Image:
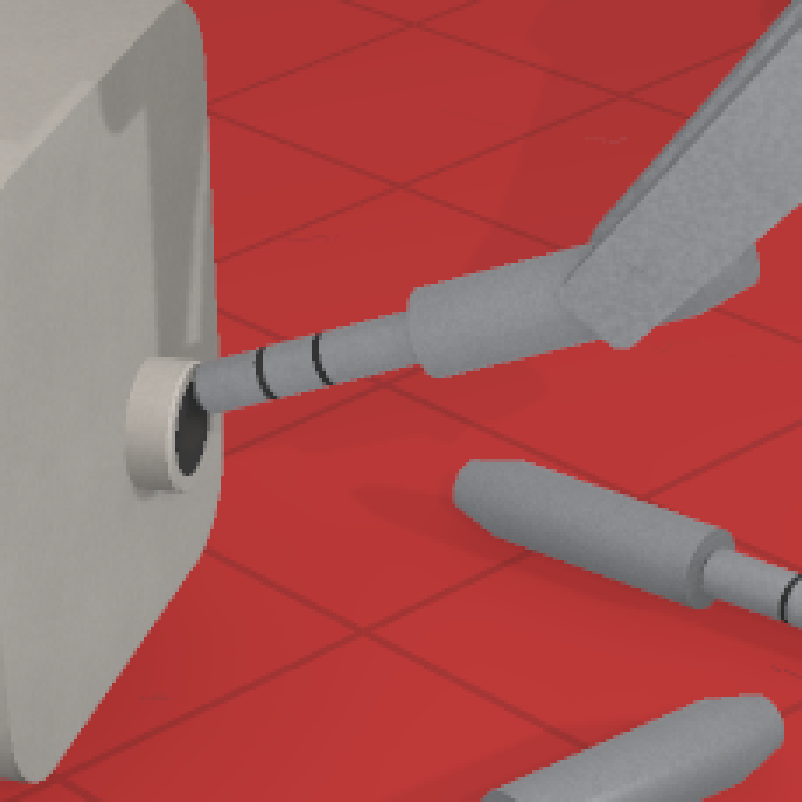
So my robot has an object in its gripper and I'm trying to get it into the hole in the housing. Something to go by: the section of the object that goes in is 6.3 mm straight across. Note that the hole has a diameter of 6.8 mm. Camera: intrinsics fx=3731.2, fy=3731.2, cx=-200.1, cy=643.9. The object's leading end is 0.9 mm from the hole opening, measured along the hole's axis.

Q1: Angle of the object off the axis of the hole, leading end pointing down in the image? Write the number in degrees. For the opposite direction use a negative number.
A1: 18
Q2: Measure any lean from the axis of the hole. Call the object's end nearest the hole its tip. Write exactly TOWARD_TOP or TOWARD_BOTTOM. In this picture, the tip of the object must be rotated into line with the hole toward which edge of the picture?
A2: TOWARD_TOP
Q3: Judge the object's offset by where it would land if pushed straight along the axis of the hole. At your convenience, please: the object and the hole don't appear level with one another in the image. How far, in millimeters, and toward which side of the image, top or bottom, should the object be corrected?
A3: Toward the bottom, 5 mm
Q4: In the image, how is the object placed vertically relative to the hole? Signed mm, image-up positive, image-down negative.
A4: +5 mm
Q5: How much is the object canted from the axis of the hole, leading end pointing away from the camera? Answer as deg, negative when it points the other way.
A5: 10
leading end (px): (201, 390)
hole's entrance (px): (192, 427)
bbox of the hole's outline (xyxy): [182, 399, 201, 455]
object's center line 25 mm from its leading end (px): (389, 343)
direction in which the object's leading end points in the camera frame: [-0.82, 0.18, 0.55]
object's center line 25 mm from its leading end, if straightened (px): (403, 411)
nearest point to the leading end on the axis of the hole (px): (199, 427)
